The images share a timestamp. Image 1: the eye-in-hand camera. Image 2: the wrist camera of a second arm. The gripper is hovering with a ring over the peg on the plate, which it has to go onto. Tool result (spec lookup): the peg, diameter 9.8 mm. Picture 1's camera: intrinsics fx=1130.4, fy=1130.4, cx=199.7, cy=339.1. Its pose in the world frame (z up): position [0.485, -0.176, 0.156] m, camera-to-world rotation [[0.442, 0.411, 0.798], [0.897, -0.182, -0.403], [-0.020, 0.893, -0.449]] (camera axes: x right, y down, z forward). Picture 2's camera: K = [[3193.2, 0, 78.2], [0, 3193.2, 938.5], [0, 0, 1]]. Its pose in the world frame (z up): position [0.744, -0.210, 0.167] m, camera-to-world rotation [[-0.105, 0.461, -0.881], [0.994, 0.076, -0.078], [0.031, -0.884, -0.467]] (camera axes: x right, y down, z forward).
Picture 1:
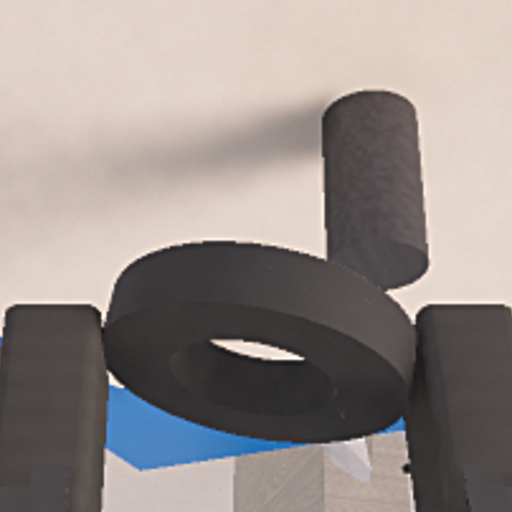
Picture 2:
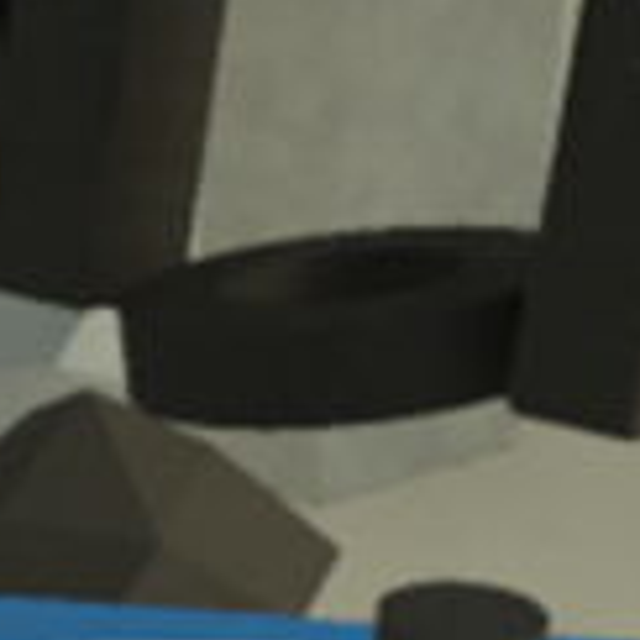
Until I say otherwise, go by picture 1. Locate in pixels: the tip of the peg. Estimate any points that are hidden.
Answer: x=377, y=267
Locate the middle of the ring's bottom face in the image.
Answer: x=263, y=322
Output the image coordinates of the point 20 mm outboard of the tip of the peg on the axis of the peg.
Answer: x=389, y=463
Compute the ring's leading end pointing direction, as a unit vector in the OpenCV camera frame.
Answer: [0.20, -0.88, 0.43]
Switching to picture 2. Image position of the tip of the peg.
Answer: x=462, y=612
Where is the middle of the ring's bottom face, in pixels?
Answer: x=354, y=371
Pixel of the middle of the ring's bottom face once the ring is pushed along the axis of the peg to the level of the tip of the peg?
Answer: x=342, y=533
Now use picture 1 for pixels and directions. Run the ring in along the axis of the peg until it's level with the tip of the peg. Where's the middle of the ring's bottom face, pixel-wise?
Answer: x=262, y=225
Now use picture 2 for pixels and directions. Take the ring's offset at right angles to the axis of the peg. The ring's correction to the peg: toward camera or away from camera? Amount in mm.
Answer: Toward camera, 11.3 mm.
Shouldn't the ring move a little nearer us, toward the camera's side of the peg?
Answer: Yes
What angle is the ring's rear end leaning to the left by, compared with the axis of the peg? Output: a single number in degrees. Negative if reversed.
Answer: +9
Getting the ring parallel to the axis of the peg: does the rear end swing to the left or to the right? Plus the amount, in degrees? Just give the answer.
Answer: right, 9°
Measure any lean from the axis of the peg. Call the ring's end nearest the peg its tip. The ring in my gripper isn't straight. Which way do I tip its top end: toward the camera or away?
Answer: Toward the camera.
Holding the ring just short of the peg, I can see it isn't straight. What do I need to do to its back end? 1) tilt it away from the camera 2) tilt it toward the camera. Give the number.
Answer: 2
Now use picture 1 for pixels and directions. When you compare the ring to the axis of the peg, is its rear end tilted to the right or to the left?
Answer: left
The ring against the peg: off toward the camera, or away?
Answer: toward the camera
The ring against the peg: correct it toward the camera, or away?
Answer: away
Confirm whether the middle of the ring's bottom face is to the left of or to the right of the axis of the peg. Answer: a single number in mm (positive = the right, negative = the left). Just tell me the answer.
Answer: -10.5
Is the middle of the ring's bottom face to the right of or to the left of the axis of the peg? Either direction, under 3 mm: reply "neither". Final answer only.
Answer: left
